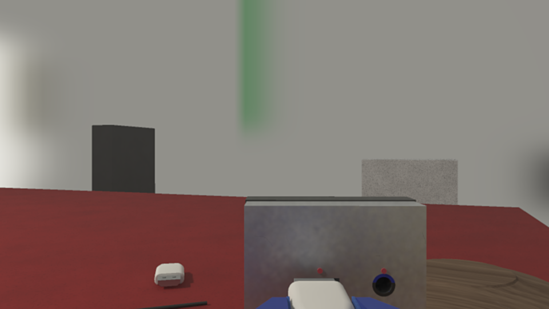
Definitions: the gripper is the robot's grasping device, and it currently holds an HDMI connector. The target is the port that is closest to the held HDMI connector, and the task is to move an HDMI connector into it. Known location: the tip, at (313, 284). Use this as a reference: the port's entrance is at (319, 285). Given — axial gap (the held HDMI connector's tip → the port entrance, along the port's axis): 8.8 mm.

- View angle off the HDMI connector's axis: 17°
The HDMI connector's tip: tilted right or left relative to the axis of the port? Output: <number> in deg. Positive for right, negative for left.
0
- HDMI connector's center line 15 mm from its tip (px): (317, 298)
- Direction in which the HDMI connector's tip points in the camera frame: [0.00, 0.00, 1.00]
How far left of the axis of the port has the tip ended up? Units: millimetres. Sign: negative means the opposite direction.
+2.1
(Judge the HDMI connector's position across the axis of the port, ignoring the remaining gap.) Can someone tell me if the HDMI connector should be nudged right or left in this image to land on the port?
It should be nudged right.
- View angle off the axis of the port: 18°
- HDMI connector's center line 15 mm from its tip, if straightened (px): (317, 298)
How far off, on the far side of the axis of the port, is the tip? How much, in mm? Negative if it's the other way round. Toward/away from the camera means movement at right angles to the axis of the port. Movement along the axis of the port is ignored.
-3.6
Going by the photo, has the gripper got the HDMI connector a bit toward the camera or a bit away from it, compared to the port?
A bit toward the camera, 3.6 mm.
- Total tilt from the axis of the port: 1°
